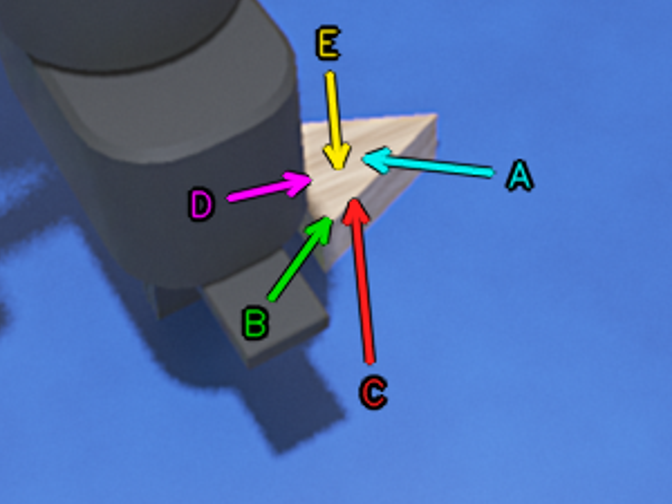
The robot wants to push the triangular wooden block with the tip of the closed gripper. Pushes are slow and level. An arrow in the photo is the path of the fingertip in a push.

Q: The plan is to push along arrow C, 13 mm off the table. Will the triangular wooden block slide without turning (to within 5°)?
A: No.
